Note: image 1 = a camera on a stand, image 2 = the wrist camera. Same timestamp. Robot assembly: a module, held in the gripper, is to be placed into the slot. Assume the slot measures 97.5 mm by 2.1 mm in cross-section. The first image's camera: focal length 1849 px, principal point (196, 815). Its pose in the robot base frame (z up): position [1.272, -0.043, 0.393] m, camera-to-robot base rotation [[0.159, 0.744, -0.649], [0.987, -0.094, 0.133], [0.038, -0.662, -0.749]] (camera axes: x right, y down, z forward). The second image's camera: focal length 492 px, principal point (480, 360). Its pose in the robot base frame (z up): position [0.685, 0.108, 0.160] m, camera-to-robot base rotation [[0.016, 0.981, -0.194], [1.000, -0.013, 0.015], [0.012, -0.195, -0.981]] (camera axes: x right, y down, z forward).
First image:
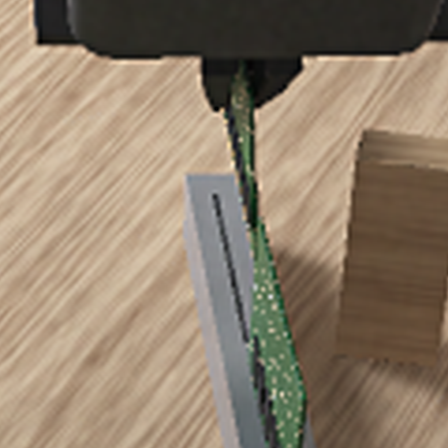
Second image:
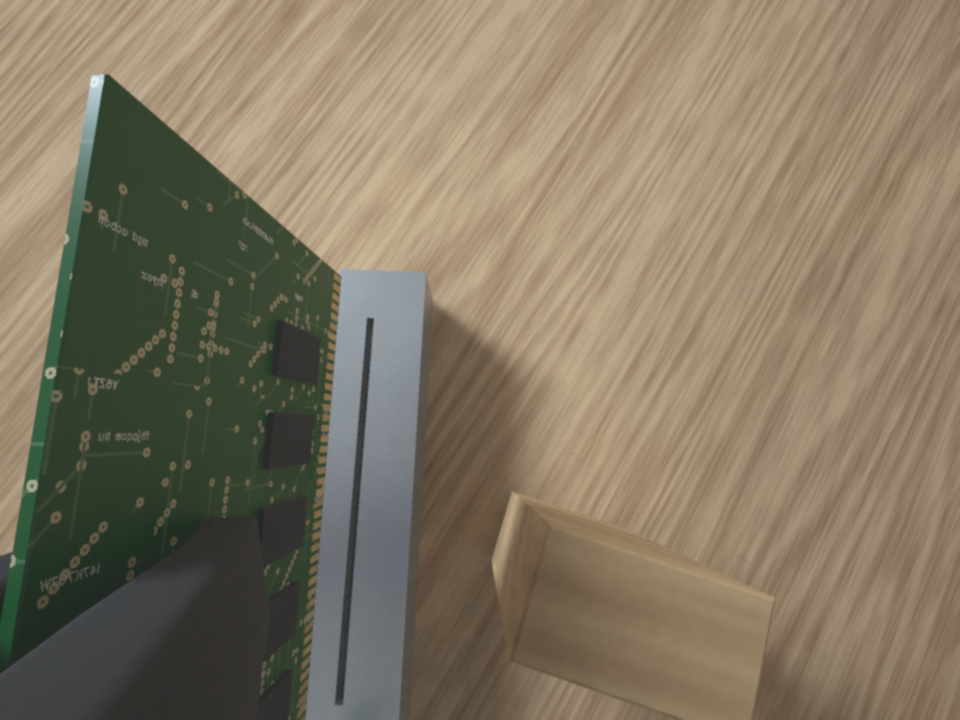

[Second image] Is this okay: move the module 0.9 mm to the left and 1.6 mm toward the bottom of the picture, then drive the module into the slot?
No. That move goes the wrong way. Tilt the module's rear end 5 degrees to the right and 3 degrees toward the top of the picture, pivoting on its leading end. Move the module 0.9 mm to the left and 1.6 mm toward the top of the picture. Then push it straight in.
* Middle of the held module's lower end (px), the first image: (238, 179)
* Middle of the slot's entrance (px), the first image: (230, 264)
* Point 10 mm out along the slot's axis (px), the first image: (231, 239)
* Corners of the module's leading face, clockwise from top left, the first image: (221, 106), (226, 106), (257, 258), (252, 258)
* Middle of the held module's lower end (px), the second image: (318, 519)
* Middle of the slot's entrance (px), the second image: (355, 497)
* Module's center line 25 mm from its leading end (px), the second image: (246, 550)
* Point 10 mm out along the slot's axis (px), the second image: (346, 500)
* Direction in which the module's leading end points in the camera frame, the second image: [0.08, 0.15, 0.99]
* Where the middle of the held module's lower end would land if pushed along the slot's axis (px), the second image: (359, 503)
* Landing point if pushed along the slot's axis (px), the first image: (233, 266)

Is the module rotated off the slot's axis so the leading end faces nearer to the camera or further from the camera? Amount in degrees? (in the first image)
4 degrees further

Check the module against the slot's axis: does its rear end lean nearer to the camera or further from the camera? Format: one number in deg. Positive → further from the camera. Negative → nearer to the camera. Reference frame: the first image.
-4
